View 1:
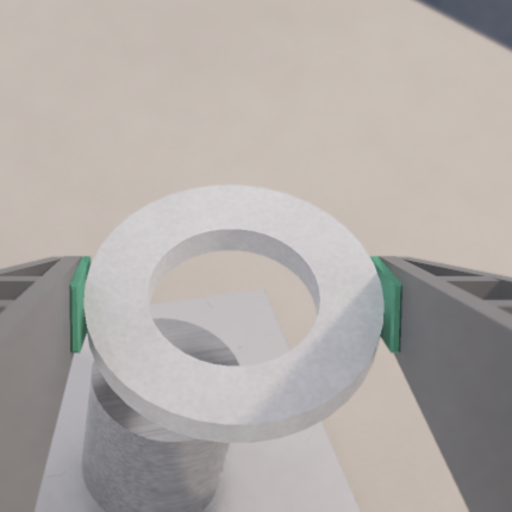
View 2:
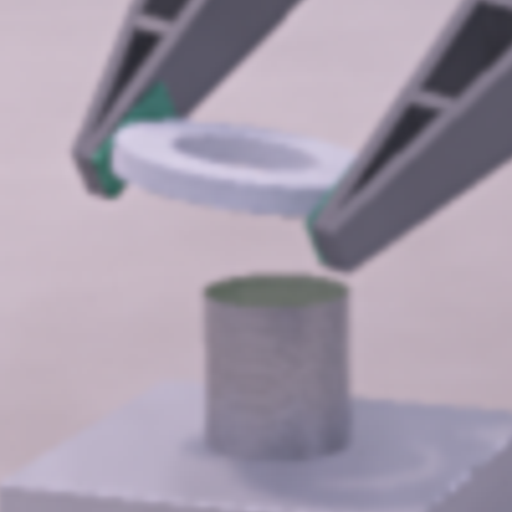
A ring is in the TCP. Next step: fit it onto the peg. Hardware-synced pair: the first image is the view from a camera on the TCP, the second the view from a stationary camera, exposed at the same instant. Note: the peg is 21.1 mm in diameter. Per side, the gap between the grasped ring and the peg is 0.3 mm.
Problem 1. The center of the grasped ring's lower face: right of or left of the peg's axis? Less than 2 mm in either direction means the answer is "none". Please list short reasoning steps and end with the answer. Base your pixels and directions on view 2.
Bottom at (241, 182), peg at (276, 290)
Gap along the axis ≈ 14.7 mm
Pushed straight on, it lands at (242, 283)
Its miss has a component of 33.7 px left
Scale that way ≈ 6.98 px/mm
Offset = 33.7 / 6.98 = 4.8 mm
Answer: Left

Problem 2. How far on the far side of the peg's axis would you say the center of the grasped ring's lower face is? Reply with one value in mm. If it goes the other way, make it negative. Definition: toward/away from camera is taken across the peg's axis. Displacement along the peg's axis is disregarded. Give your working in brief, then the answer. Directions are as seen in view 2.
View 2: bottom at (241, 182), peg at (276, 290)
View 1: bottom at (232, 315), peg at (168, 377)
Let g be the gap along the axis, d the offset away from view 2's camera, and s the offset to the right in view 2
s ≈ -4.8 mm
In view 2 it looks 15.3 mm out along the axis: 0.97 g + 0.23 d = 15.3
In view 1 it looks 6.6 mm across the axis (right is positive): 0.72 d - 0.7 s = 6.6
Solving: g = 14.7 mm, d = 4.5 mm
Answer: +4.5

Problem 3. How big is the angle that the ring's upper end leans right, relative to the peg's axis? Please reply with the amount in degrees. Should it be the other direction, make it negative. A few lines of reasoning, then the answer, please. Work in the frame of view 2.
Bottom at (241, 182)
10 mm back along its center line: (250, 115)
If it were straight, that would be at (240, 114)
The difference has a component of 10.1 px right
At about 6.98 px/mm, that's 10.1 / 6.98 = 1.4 mm
Its upper end leans asin(1.4 / 10) = 8° that way, so its bottom points left
Answer: +8
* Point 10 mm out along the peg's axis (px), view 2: (275, 221)
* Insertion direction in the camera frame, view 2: [0.01, 1.00, 0.09]
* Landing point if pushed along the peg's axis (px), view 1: (215, 384)

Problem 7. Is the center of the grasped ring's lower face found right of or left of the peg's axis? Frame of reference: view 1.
Right

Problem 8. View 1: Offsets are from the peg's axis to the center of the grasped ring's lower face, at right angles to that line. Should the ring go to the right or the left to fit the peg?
It should go to the left.

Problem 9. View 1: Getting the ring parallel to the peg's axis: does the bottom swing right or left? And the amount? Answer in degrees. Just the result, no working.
Left, 6 degrees
